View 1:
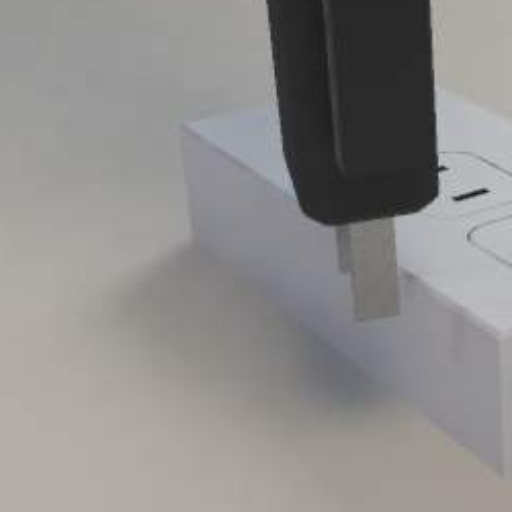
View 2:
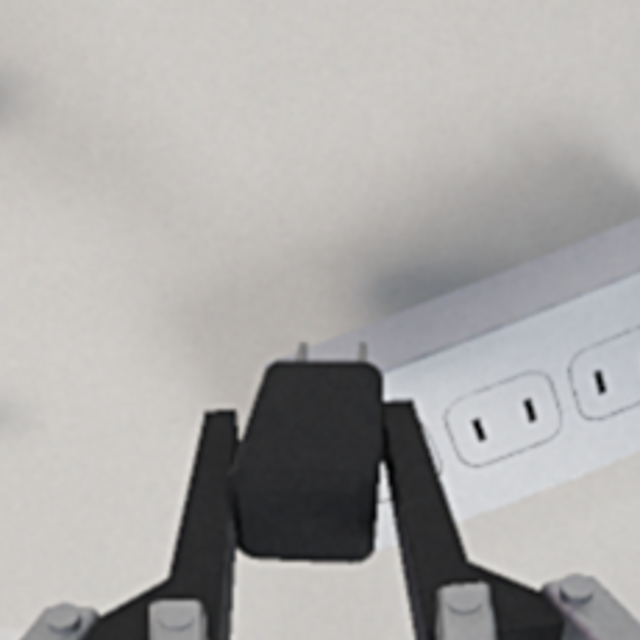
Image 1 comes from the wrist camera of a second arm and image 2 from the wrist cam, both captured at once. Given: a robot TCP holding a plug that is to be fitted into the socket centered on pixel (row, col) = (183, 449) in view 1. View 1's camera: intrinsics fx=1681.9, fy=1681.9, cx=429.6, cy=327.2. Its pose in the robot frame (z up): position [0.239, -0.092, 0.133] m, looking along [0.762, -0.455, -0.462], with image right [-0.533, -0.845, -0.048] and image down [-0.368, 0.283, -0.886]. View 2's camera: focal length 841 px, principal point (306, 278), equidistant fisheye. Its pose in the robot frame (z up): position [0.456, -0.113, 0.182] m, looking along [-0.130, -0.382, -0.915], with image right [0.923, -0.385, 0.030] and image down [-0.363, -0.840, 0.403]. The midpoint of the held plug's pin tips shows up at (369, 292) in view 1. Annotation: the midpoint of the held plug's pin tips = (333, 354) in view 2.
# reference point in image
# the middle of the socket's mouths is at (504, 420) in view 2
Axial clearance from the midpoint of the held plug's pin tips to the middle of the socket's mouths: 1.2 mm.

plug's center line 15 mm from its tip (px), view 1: (362, 205)
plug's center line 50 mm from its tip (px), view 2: (306, 496)
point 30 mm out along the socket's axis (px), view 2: (537, 500)
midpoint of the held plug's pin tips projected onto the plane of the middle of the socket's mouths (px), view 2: (333, 352)
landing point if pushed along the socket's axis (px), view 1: (369, 300)

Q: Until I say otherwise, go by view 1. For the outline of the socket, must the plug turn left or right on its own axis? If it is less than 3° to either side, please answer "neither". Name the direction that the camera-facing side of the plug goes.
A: right

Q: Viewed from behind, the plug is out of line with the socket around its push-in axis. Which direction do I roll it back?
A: Counterclockwise

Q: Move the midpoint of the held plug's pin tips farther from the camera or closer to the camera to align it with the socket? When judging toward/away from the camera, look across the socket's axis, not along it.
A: farther

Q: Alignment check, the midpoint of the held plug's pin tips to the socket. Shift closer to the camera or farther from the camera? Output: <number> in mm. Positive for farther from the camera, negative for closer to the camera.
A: 42.3

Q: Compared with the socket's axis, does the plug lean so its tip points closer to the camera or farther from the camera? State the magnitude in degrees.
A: farther, 8.6°

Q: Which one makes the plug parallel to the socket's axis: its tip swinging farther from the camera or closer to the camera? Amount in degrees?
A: closer, 8.6°

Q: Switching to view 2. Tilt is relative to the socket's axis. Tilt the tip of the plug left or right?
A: Left

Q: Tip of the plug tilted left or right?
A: Right

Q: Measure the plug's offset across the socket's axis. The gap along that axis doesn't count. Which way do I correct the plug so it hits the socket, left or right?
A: right

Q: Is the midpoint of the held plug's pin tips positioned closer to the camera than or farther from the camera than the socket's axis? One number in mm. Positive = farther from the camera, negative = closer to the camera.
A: -30.3

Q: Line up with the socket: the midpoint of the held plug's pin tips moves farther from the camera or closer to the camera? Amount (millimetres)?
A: farther, 30.3 mm
